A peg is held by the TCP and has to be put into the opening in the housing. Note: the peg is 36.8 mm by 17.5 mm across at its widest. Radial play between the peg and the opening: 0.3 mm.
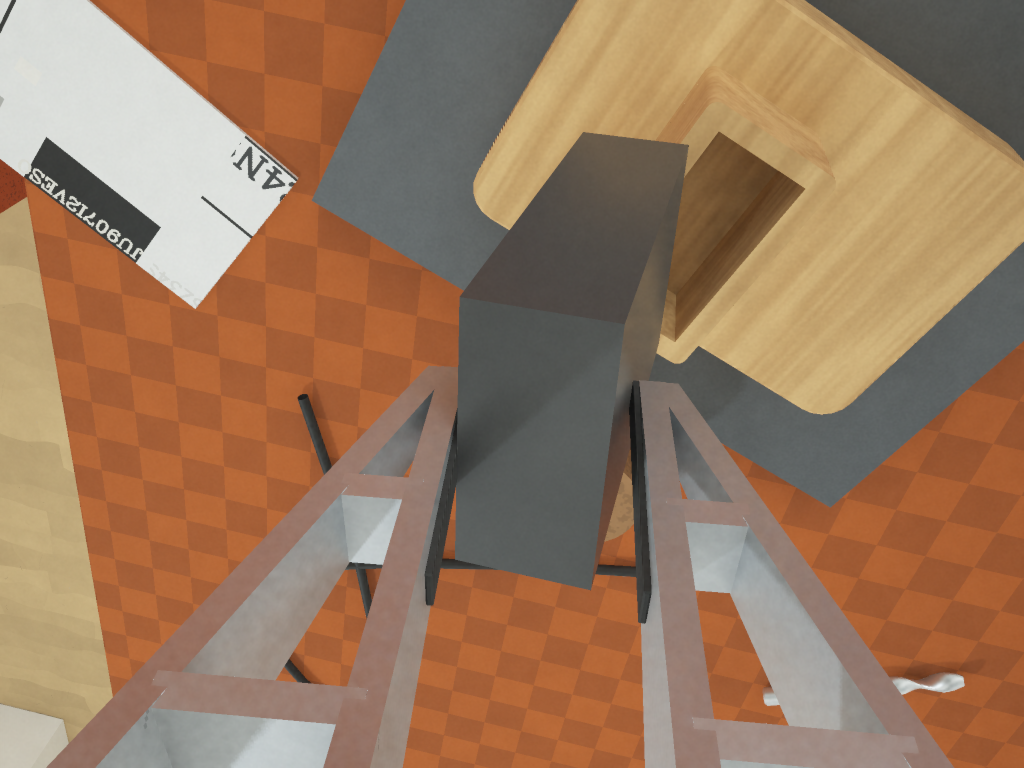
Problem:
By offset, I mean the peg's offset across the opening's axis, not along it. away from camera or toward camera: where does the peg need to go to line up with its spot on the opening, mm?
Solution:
away from camera, 2.6 mm
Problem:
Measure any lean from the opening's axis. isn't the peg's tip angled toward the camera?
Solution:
no
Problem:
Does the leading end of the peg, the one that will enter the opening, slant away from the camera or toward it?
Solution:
away
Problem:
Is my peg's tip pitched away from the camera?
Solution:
Yes.
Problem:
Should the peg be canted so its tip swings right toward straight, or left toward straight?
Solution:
Left
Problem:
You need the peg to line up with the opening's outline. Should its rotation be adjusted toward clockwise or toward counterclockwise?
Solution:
It should be adjusted toward clockwise.
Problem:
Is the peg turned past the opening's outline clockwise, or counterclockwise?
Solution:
counterclockwise
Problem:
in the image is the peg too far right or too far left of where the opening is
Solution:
too far left
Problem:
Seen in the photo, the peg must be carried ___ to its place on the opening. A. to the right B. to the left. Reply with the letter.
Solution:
A
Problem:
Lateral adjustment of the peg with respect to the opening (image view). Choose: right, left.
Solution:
Right
